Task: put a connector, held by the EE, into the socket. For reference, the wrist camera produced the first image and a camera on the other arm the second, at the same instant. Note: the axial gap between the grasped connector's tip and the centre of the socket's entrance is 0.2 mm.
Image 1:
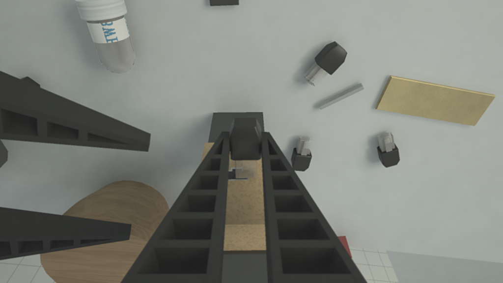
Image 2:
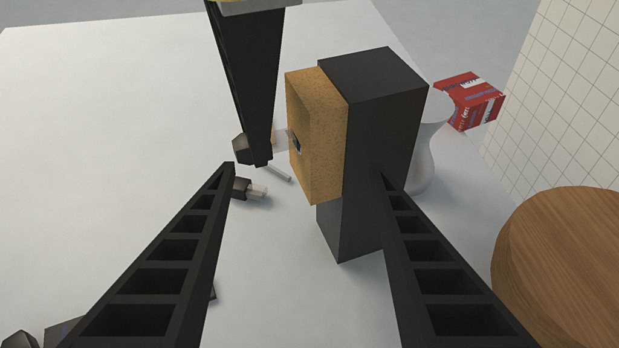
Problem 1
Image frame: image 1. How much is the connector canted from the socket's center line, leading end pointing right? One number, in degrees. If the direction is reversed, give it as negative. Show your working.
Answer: Leading end at [246, 174]
30 mm back along its center line: [245, 130]
If it were straight, that would be at [245, 130]
The difference has a component of 0.1 px left
At about 1.95 px/mm, that's 0.1 / 1.95 = 0.1 mm
Its rear end leans asin(0.1 / 30) = 0° that way
Answer: 0
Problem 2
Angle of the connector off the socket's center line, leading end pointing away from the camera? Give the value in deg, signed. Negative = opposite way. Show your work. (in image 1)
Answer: If it were straight, the connector would be seen about 49° from end-on
It's seen about 49° from end-on
Its rear end leans 49 - 49 = 0°
Answer: 0
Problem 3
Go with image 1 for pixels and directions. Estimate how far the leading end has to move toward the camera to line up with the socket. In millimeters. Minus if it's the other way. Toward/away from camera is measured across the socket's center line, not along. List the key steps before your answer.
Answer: Image 1: leading end at [246, 174], socket at [236, 175]
Image 2: leading end at [293, 137], socket at [296, 142]
Let g be the gap along the axis, d the offset away from image 1's camera, and s the offset to the right in image 1
s ≈ 5.4 mm
In image 1 it looks 0.1 mm out along the axis: 0.75 g + 0.66 d - 0.01 s = 0.1
In image 2 it looks -3.4 mm across the axis (down is positive): 0.76 d - 0.65 s = -3.4
Solving: g = 0.1 mm, d = 0.1 mm
Answer: 0.1
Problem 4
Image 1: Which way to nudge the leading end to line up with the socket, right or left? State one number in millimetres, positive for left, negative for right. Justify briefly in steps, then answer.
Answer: Leading end at [246, 174], socket at [236, 175]
Gap along the axis ≈ 0.2 mm
Pushed straight in, it lands at [246, 174]
Its miss has a component of 9.6 px right
Scale that way ≈ 1.77 px/mm
Offset = 9.6 / 1.77 = 5.4 mm
Answer: 5.4
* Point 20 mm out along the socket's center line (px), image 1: [235, 146]
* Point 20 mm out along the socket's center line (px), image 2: [263, 151]
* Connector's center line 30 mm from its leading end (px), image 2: [243, 149]
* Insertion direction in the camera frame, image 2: [0.94, -0.26, 0.24]
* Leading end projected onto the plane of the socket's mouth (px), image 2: [293, 137]
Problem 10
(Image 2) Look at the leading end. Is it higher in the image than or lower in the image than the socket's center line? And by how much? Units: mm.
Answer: Higher, 3.4 mm
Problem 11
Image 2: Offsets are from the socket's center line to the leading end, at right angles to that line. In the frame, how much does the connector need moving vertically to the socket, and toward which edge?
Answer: 3.4 mm, toward the bottom edge
